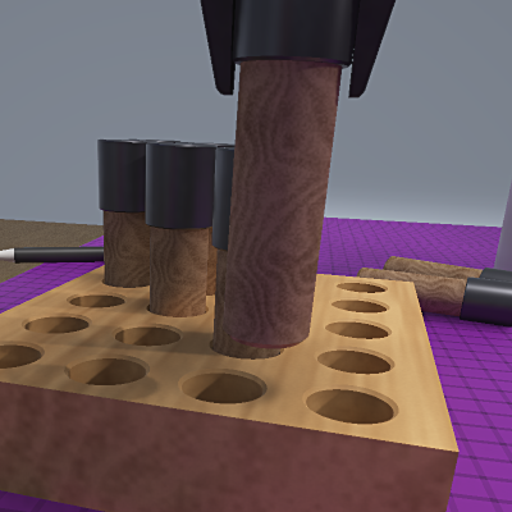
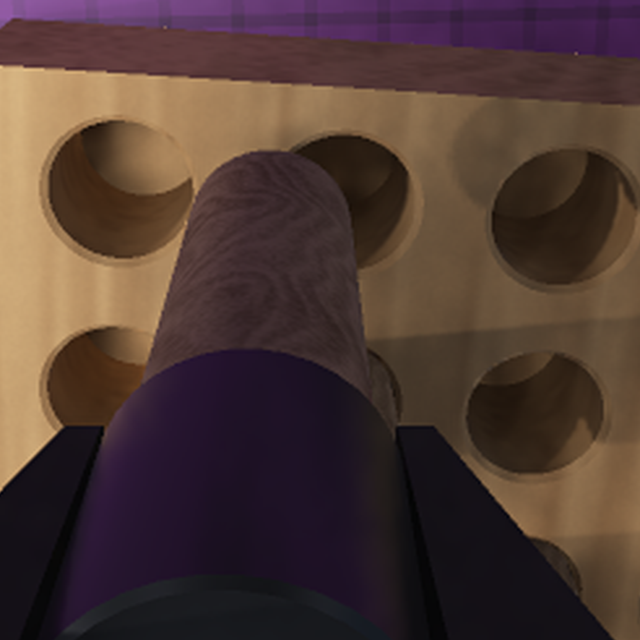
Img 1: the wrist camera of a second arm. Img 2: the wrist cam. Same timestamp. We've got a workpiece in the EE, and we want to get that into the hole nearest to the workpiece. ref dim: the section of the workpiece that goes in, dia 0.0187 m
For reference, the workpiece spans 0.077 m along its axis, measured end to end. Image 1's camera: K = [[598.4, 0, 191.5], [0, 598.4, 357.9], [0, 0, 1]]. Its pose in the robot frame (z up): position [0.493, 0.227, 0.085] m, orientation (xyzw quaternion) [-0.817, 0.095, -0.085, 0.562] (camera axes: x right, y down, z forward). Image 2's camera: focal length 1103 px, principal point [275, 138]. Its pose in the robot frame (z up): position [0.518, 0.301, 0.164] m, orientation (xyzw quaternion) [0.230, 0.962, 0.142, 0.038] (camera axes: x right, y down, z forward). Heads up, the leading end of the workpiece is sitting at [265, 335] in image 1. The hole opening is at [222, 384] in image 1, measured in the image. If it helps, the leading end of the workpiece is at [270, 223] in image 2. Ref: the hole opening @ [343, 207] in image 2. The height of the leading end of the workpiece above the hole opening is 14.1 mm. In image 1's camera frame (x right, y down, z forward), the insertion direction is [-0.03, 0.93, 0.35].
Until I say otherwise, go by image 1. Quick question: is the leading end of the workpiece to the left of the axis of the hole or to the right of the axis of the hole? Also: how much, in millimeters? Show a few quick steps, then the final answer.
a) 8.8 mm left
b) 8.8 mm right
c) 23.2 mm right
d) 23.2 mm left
Tip at [265, 335], hole at [222, 384]
Gap along the axis ≈ 14.1 mm
Pushed straight in, it lands at [260, 394]
Its miss has a component of 38.6 px to the right
Scale that way ≈ 4.37 px/mm
Offset = 38.6 / 4.37 = 8.8 mm
So: b
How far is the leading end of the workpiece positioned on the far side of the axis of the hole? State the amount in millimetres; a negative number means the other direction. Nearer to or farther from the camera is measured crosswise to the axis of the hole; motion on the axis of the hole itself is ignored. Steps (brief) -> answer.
Image 1: tip at [265, 335], hole at [222, 384]
Image 2: tip at [270, 223], hole at [343, 207]
Let g be the gap along the axis, d the offset away from image 1's camera, and s the offset to the right in image 1
s ≈ 8.8 mm
In image 1 it looks 11.2 mm out along the axis: 0.92 g + 0.39 d - 0.01 s = 11.2
In image 2 it looks 0.7 mm out along the axis: 0.35 g + 0.93 d - 0.04 s = 0.7
Solving: g = 14.0 mm, d = -4.1 mm
So: -4.1
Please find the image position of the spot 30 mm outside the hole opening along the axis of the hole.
[229, 257]
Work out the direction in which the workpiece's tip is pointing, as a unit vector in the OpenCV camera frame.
[-0.04, 0.93, 0.37]
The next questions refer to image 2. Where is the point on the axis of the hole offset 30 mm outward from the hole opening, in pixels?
[358, 308]
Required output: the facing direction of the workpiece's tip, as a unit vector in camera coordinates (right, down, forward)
[0.02, -0.27, 0.96]
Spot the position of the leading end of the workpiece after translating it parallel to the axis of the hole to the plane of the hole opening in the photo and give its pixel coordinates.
[271, 183]
